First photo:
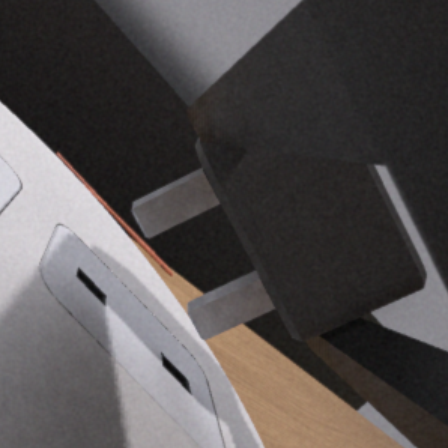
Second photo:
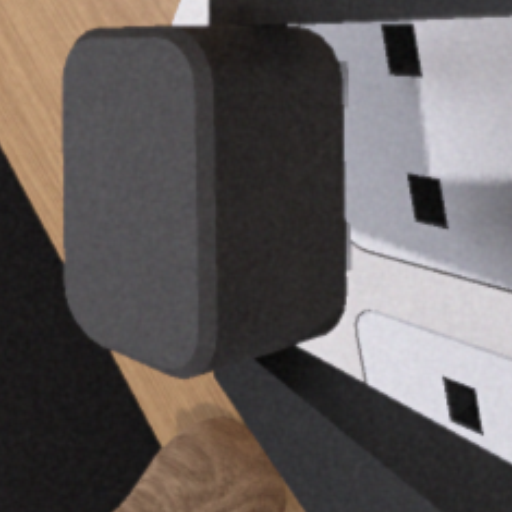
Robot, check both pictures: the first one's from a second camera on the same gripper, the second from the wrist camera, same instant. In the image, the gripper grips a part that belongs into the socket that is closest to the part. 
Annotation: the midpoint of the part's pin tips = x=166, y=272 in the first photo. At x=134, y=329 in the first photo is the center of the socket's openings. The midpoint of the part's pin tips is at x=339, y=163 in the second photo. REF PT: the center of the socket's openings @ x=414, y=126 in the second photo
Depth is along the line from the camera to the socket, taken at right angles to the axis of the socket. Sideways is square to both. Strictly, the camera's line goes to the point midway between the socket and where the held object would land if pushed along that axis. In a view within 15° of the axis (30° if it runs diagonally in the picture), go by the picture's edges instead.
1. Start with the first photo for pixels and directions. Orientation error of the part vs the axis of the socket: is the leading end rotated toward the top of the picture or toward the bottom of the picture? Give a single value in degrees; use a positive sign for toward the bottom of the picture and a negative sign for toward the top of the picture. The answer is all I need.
-16
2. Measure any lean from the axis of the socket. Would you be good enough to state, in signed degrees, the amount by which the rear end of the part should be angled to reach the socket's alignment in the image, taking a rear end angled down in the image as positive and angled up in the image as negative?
-16°
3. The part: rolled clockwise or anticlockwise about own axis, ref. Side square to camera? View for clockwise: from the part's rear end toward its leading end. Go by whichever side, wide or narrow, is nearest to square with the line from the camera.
Anticlockwise
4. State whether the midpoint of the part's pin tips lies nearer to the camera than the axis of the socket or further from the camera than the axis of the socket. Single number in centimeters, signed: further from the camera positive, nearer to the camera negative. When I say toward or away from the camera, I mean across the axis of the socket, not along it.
0.4
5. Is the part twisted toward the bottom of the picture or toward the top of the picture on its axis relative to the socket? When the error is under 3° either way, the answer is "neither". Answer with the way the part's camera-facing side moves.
neither
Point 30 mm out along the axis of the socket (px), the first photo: x=258, y=217
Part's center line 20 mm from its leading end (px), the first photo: x=264, y=225
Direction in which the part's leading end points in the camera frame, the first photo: [-0.88, 0.46, 0.13]
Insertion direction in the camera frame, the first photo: [-0.73, 0.68, 0.07]
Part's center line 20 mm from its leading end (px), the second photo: x=240, y=177
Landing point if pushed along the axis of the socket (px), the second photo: x=387, y=138
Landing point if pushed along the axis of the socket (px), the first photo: x=124, y=309
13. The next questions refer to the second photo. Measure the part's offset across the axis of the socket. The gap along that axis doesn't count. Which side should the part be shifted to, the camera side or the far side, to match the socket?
The camera side, 5 mm.
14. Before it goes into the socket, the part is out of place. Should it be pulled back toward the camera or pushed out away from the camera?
Pulled back
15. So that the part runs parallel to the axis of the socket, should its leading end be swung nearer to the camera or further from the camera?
Nearer
